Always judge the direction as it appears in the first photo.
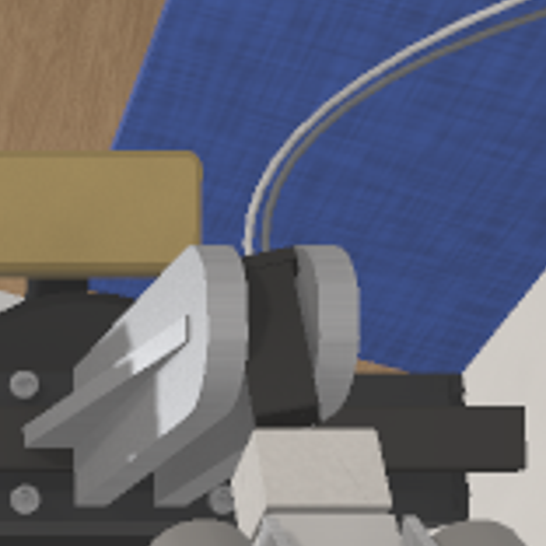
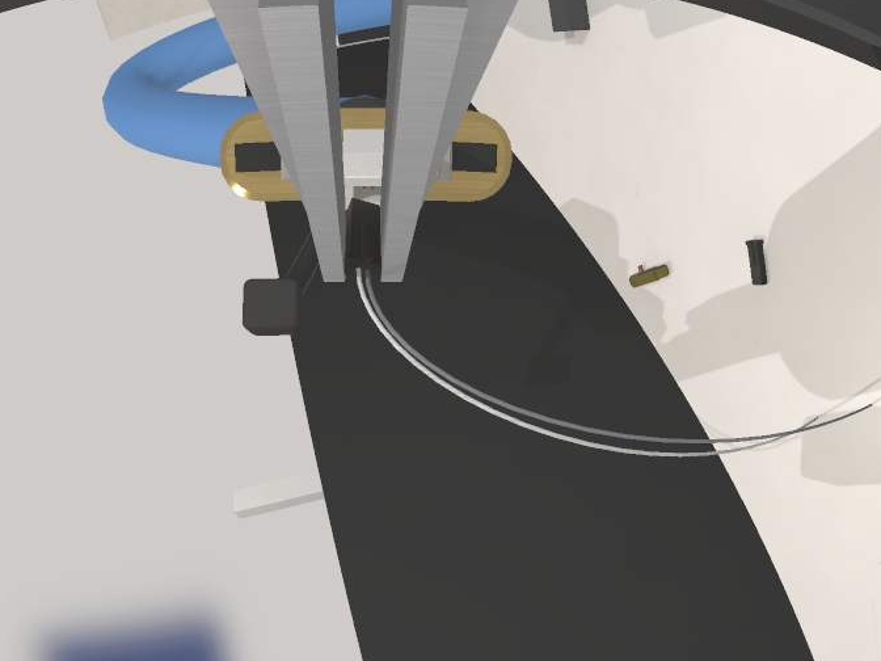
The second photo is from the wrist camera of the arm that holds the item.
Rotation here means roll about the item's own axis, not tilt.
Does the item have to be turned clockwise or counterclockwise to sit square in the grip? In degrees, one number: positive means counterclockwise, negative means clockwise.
-19
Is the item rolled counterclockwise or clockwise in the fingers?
Counterclockwise
